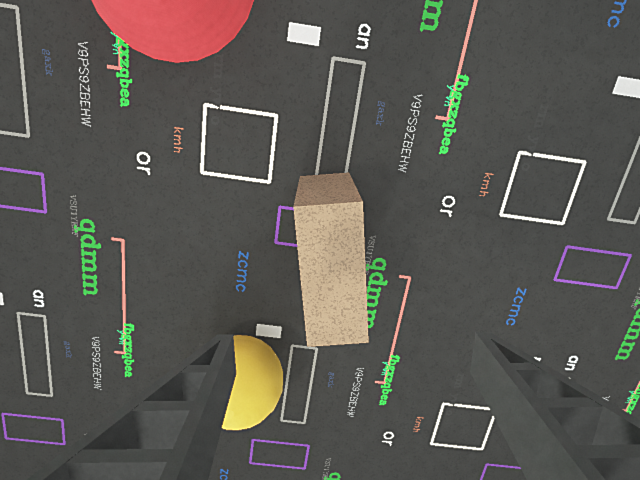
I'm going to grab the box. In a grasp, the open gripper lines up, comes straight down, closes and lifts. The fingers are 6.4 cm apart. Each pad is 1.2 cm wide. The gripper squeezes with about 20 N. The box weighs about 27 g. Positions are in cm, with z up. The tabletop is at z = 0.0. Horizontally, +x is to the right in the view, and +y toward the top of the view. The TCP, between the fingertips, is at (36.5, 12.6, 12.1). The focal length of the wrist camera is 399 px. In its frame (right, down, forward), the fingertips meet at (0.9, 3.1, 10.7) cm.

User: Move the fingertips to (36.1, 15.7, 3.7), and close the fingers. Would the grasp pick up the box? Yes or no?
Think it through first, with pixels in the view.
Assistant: Open fingertips: (257, 181) and (402, 180)
Their height above the table: 3.7 cm
Way in: clear.
The fingers overlap it by 2.9 cm from their tips.
Width at the pads: 2.5 cm
Once gripped, the pads press on it head-on.
Weight: about 27 g
Center of mass: (330, 250), 3.1 cm horizontally from the middle of where it's gripped
The pads can hold that.
Answer: Yes
